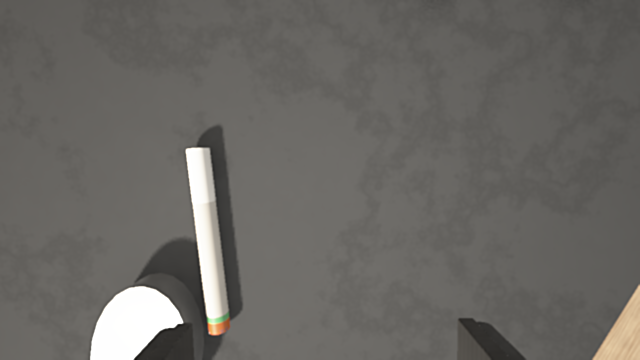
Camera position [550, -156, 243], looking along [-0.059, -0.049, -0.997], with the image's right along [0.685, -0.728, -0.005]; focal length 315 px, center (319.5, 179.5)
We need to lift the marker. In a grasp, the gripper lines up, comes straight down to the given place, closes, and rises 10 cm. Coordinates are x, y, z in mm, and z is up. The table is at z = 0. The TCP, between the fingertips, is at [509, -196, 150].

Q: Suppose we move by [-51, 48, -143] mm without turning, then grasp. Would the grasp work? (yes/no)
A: yes

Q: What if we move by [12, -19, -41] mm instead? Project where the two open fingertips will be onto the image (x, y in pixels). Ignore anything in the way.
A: [282, 298] and [466, 295]

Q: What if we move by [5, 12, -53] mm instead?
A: [227, 253] and [398, 250]
